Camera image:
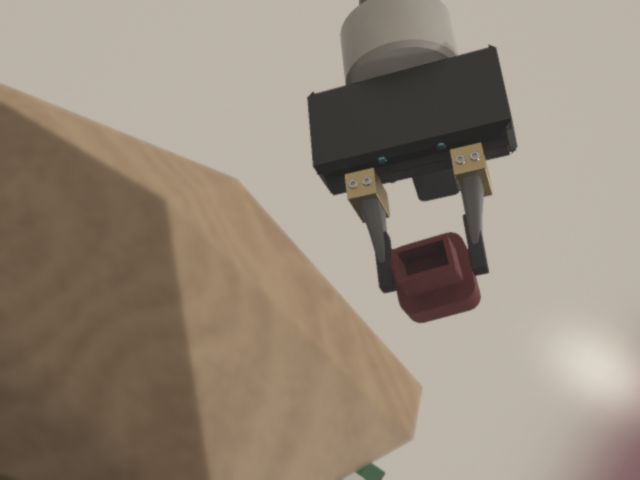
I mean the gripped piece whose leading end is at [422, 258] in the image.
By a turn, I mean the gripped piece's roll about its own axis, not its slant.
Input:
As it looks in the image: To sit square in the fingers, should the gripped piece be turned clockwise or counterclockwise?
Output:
clockwise
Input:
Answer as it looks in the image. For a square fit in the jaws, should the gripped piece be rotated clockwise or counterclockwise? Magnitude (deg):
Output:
4° clockwise
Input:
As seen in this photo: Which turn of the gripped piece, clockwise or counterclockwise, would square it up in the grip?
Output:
clockwise
